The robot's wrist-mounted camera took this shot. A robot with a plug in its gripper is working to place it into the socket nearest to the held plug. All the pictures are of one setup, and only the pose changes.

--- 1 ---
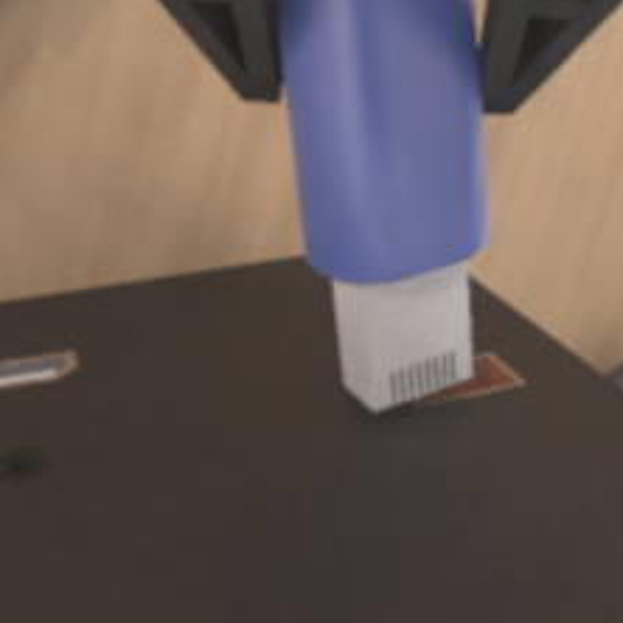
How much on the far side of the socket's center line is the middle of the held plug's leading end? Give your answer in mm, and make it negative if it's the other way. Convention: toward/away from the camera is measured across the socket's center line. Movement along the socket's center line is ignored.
-3.2
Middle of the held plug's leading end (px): (408, 382)

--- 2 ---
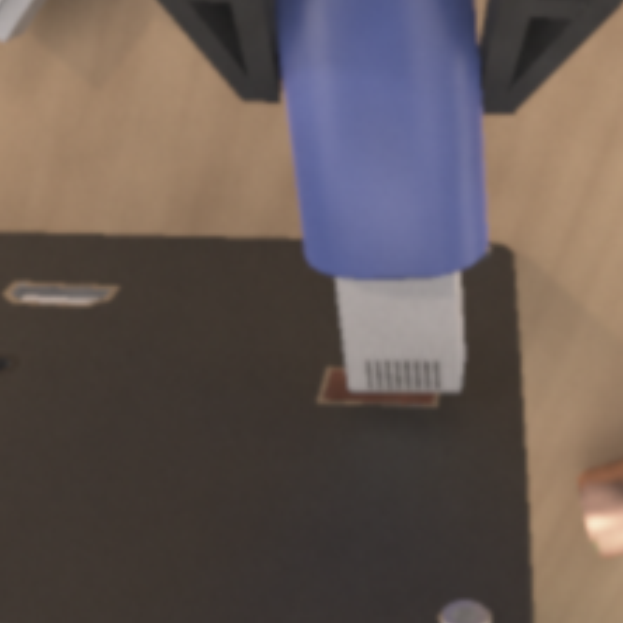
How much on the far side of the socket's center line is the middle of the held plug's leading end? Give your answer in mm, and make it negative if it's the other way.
-2.4
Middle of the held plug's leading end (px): (408, 375)

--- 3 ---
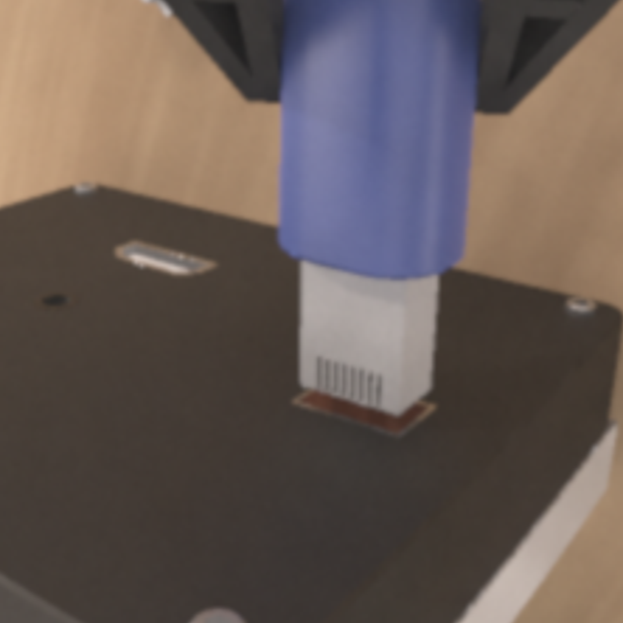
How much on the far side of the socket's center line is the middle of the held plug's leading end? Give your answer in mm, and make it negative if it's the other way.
0.0
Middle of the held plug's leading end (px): (364, 388)

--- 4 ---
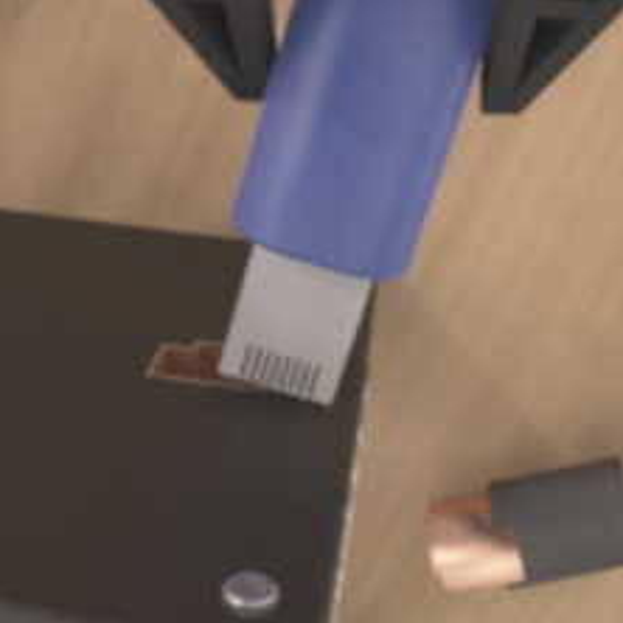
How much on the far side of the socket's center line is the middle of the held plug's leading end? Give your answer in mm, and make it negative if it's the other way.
-3.4
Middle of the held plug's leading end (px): (277, 376)

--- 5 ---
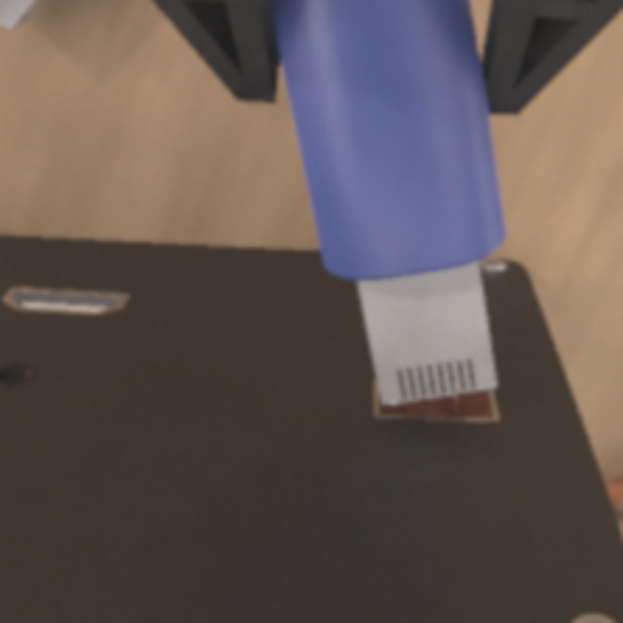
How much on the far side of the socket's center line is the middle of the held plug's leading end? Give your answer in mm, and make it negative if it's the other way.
-1.6
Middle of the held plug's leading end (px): (438, 382)
